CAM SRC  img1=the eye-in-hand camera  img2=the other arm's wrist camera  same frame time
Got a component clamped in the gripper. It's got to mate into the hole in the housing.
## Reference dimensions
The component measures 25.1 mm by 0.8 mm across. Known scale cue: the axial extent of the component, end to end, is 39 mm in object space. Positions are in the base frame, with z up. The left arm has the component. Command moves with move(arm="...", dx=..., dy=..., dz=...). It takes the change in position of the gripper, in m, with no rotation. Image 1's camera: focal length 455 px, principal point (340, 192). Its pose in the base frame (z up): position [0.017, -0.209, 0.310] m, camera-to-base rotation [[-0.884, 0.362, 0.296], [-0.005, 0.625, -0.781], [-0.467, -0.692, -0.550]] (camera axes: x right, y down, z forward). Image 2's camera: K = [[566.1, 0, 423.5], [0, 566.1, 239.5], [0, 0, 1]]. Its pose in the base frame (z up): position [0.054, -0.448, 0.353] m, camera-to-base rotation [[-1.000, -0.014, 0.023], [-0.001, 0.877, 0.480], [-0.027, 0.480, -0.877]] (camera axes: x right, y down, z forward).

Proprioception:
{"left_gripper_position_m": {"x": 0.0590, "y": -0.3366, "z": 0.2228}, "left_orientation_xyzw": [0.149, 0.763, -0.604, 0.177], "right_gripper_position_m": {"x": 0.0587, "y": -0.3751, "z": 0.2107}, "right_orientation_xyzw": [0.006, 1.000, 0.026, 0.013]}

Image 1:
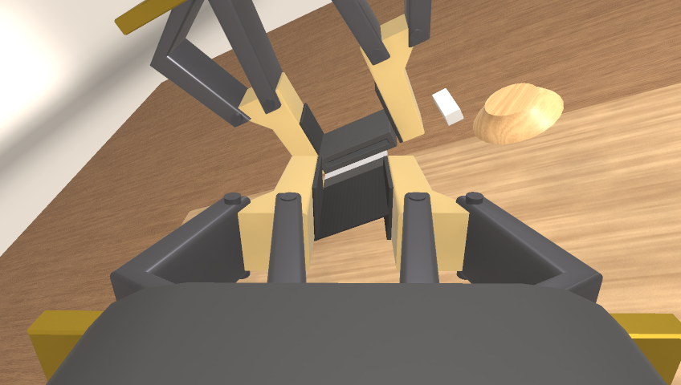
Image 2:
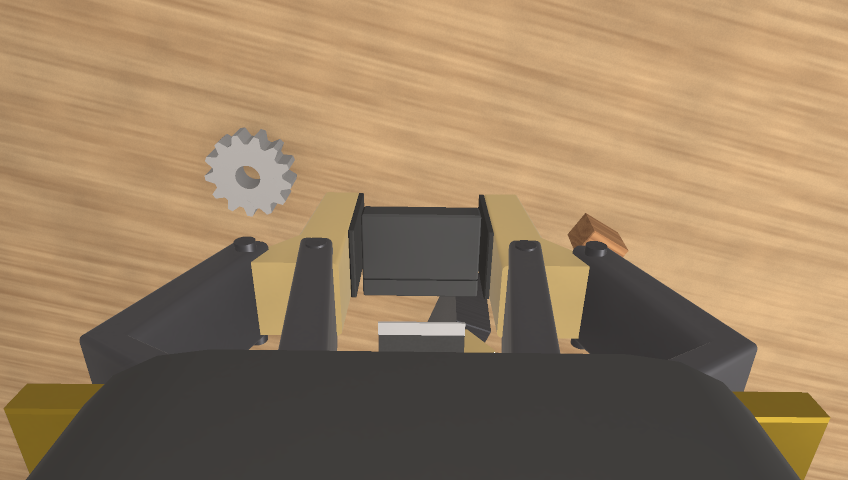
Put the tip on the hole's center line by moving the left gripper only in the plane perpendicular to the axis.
move(arm="left", dx=0.0006, dy=0.0001, dz=-0.0010)
